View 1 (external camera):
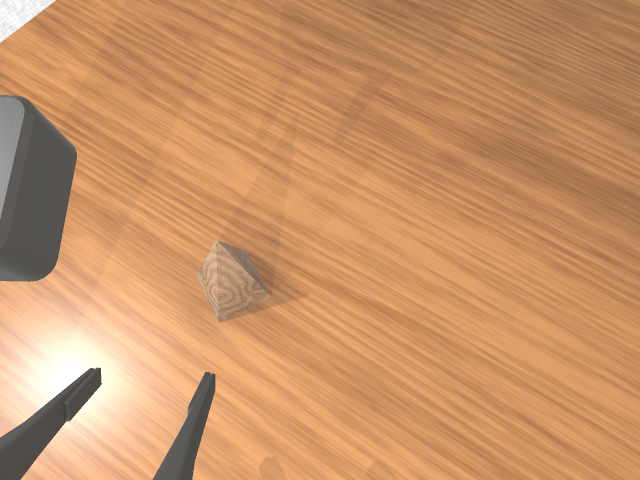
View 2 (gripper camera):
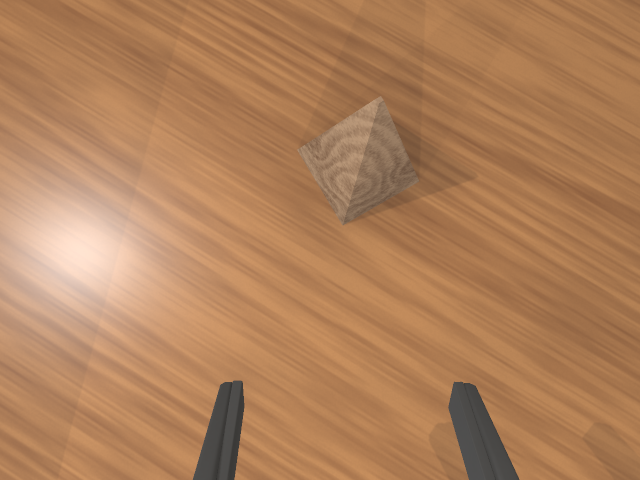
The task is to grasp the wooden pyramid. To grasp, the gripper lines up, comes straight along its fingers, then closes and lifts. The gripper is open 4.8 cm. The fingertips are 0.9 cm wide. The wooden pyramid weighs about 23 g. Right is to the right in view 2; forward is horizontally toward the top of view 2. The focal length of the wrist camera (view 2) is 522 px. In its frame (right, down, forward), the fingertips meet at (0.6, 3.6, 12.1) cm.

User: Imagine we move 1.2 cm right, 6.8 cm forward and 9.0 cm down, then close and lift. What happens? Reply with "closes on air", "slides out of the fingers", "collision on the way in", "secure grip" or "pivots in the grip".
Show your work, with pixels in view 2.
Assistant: Open fingertips: (301, 198) and (415, 199)
Their height above the table: 1.1 cm
Way in: clear.
The fingers overlap it by 0.8 cm from their tips.
They meet a corner or a slope.
That's too steep for friction to hold.
Answer: slides out of the fingers

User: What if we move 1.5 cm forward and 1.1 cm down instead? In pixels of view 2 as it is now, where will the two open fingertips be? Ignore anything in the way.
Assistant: (250, 326) and (436, 328)

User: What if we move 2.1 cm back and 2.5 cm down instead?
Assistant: (252, 461) and (428, 461)

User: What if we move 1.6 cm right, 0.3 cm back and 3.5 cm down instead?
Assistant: (313, 388) and (473, 389)

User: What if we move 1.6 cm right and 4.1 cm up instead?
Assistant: (318, 426) and (624, 427)
